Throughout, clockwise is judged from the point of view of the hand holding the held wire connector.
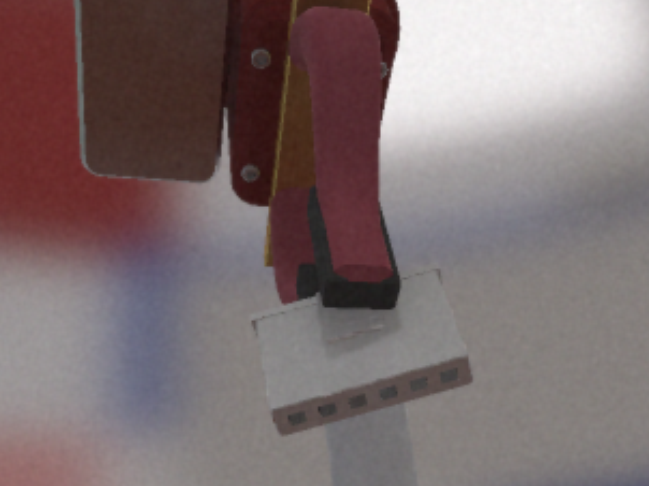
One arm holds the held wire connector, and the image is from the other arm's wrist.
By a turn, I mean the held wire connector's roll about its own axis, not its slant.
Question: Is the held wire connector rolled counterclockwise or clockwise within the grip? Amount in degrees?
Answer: Clockwise, 21.0°
